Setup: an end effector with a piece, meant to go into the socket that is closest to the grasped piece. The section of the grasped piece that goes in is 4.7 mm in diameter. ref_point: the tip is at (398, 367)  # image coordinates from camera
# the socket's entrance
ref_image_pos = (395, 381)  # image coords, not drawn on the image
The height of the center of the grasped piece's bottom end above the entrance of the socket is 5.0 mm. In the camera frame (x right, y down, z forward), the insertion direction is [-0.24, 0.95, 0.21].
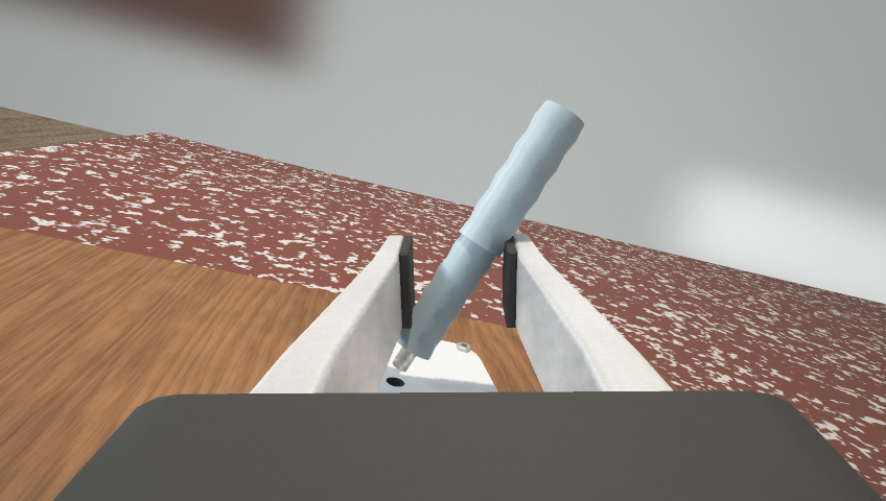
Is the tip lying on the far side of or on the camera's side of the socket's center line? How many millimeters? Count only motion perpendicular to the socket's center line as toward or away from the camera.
Camera's side, 1 mm
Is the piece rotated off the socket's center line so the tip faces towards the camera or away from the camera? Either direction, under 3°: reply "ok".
Towards
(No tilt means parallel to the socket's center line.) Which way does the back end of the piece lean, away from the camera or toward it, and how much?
Away from the camera, 7.5 degrees.
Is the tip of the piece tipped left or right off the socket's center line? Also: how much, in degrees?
Left, 18.8°
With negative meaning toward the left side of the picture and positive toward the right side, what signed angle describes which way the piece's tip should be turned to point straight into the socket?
+18.8°
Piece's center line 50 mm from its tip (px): (498, 215)
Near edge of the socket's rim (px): (394, 386)
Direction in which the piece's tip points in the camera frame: [-0.54, 0.84, 0.07]
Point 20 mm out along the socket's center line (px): (411, 316)
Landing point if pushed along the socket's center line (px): (394, 383)
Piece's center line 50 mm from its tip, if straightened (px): (442, 193)
